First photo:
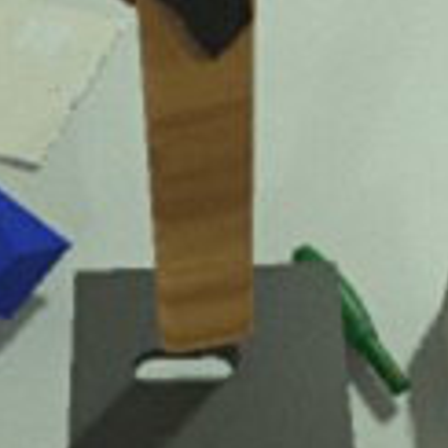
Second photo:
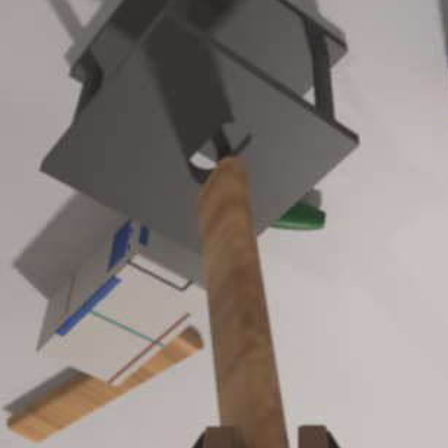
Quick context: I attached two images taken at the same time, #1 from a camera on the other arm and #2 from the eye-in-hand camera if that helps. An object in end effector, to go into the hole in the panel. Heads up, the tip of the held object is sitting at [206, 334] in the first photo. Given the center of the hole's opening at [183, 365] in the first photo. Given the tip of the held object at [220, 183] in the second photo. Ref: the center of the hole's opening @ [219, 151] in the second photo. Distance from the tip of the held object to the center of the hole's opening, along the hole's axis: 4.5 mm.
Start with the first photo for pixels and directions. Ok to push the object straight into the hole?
Not yet. Swing the object's rear end 9.4° closer to the camera, pivoting on its tip. Turn it 12.7° clockwise, as seen from its rear end. Move the object 4.9 mm left and 4.2 mm closer to the camera. Then guide it straight in.

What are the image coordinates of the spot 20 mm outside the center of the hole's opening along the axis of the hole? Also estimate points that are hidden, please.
[179, 304]

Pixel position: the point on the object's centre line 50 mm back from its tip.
[200, 122]

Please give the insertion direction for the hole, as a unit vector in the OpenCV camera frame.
[0.05, 0.52, 0.86]

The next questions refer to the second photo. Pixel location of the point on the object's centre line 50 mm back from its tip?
[243, 357]

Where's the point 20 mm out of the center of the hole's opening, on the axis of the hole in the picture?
[215, 206]

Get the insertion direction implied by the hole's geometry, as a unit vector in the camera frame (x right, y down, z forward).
[-0.01, -0.68, 0.73]

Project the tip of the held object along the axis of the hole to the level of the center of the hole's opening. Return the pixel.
[221, 171]

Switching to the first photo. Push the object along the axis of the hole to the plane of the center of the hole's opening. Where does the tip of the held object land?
[206, 347]

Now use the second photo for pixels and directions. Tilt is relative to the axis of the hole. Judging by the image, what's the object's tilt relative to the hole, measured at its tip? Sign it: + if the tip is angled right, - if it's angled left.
-7.9°
